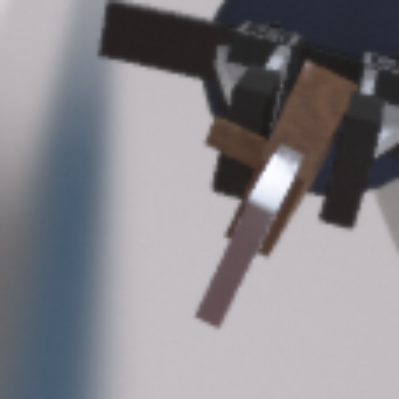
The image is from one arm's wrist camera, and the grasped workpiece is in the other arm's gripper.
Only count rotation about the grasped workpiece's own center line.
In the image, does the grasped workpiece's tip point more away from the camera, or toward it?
toward
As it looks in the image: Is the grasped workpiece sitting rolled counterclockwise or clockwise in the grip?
clockwise
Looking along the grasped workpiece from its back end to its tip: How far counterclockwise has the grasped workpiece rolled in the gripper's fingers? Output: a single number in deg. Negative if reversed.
11
